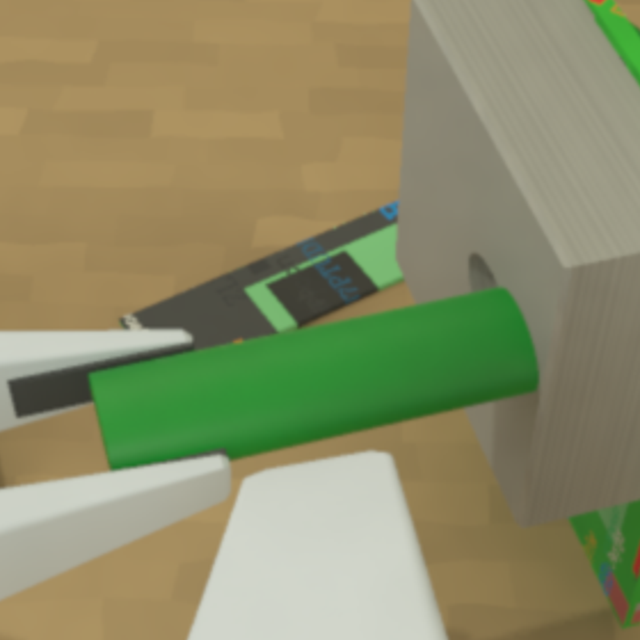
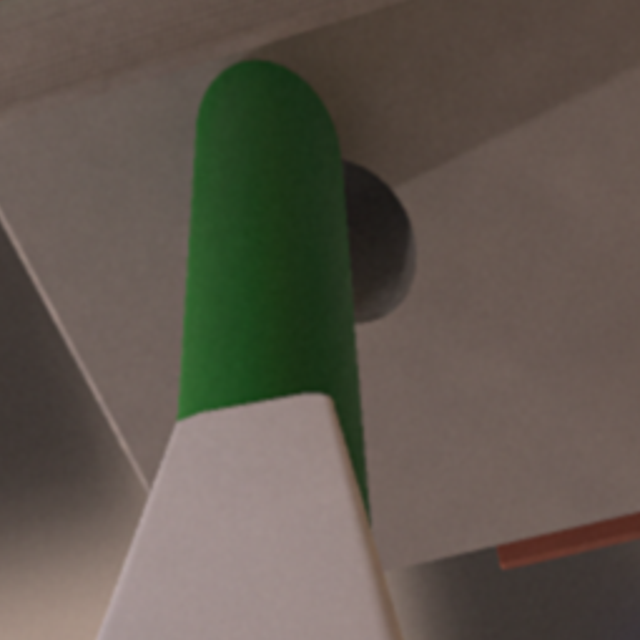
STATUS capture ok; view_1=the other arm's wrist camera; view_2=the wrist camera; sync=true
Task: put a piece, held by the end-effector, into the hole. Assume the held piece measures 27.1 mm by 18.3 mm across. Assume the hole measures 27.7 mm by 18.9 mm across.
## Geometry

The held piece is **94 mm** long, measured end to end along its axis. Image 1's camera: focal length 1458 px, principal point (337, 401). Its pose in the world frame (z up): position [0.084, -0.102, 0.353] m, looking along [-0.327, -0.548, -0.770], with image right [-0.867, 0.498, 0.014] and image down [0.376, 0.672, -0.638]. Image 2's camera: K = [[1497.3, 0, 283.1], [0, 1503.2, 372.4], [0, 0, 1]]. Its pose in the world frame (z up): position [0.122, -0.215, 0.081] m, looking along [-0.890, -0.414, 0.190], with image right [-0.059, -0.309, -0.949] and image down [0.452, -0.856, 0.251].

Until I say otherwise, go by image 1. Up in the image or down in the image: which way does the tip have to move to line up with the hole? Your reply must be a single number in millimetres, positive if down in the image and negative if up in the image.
-10

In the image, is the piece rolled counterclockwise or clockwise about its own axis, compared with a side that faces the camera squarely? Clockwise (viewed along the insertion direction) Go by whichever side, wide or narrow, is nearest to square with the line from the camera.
Counterclockwise

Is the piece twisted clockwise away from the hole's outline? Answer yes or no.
Yes

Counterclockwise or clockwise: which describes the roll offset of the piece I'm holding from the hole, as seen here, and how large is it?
Clockwise, 6°.

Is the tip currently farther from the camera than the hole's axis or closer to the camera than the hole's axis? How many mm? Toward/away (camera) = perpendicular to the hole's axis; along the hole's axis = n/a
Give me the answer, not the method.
Closer, 15 mm

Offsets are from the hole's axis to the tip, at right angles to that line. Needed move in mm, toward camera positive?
-15 mm
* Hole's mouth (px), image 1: (488, 302)
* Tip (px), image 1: (516, 338)
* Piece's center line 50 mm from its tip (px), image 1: (300, 386)
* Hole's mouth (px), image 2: (344, 244)
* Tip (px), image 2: (269, 153)
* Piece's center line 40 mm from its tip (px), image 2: (271, 346)
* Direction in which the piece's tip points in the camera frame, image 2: [-0.01, -0.63, 0.77]
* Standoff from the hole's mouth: 0 mm
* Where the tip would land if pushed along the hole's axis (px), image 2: (269, 152)
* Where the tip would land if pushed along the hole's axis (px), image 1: (517, 338)

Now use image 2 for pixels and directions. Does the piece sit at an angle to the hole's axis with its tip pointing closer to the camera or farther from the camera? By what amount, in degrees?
0°

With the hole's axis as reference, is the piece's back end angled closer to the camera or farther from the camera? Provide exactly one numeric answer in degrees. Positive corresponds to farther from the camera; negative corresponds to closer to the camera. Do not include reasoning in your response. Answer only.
0
